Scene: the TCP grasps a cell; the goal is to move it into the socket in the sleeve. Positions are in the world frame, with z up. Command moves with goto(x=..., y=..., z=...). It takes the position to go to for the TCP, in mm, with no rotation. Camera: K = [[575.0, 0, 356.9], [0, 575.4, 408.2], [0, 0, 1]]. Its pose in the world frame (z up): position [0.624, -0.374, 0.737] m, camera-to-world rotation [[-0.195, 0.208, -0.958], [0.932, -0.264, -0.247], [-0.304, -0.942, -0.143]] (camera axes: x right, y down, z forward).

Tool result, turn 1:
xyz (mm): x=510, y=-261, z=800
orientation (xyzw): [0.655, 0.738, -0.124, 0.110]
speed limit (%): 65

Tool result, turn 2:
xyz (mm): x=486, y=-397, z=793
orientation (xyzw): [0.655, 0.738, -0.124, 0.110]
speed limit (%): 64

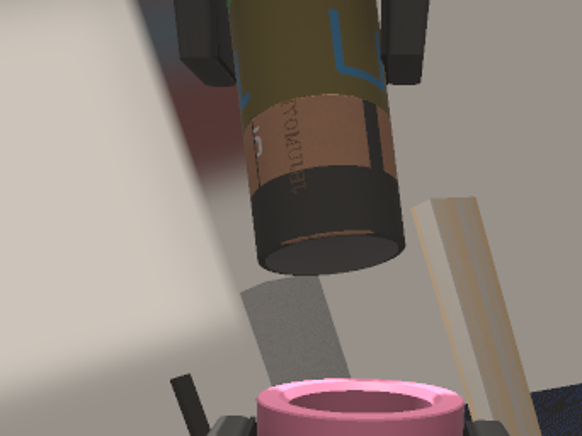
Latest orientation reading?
[0.655, 0.738, -0.124, 0.110]
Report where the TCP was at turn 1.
x=510, y=-261, z=800
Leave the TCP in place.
goto(x=486, y=-397, z=793)
